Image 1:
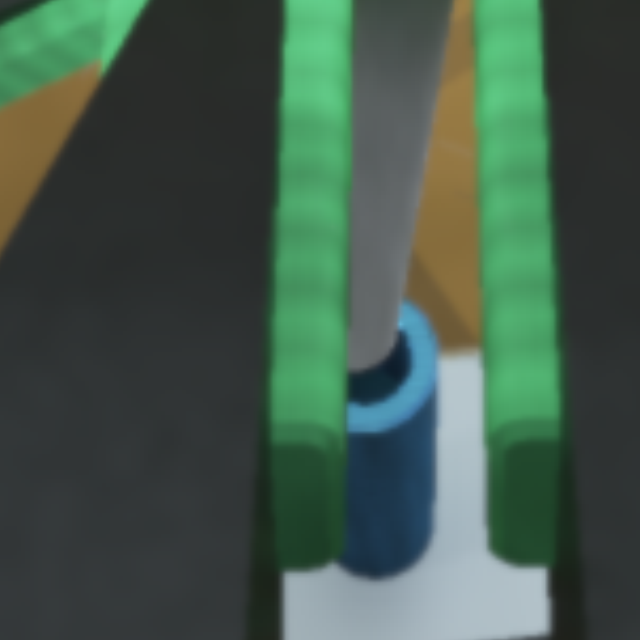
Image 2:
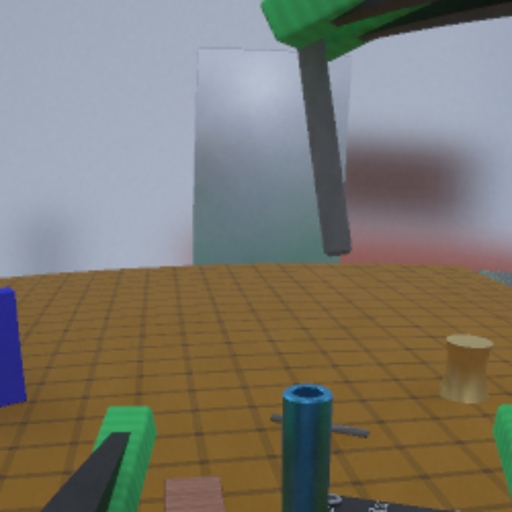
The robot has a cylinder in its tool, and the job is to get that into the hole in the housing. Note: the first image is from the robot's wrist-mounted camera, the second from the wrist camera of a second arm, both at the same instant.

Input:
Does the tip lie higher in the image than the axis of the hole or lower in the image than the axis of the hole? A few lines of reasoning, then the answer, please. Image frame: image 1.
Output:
Tip at (350, 336), hole at (364, 357)
Gap along the axis ≈ 24.5 mm
Pushed straight in, it lands at (359, 433)
Its miss has a component of 75.6 px down in the image
Scale that way ≈ 16.58 px/mm
Offset = 75.6 / 16.58 = 4.6 mm
Answer: lower
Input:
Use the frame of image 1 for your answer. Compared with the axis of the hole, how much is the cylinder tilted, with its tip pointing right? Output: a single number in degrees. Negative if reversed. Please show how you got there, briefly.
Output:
Tip at (350, 336)
30 mm back along its center line: (395, 29)
If it were straight, that would be at (335, 170)
The difference has a component of 55.1 px right
At about 23.44 px/mm, that's 55.1 / 23.44 = 2.4 mm
Its back end leans asin(2.4 / 30) = 5° that way, so its tip points left
Answer: -5
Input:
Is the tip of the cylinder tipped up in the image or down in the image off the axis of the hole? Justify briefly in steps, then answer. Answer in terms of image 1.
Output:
Tip at (350, 336)
30 mm back along its center line: (395, 29)
If it were straight, that would be at (335, 170)
The difference has a component of 148.4 px up in the image
At about 22.25 px/mm, that's 148.4 / 22.25 = 6.7 mm
Its back end leans asin(6.7 / 30) = 13° that way, so its tip points down in the image
Answer: down
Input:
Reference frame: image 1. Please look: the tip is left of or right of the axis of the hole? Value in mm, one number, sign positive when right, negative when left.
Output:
-0.2
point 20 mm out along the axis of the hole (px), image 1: (358, 272)
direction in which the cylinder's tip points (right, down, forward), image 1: [-0.14, 0.53, 0.84]
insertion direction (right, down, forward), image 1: [-0.06, 0.33, 0.94]
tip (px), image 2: (338, 255)
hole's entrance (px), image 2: (307, 391)
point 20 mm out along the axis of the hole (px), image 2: (311, 279)
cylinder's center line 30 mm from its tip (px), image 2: (315, 78)
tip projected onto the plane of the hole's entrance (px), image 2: (331, 396)
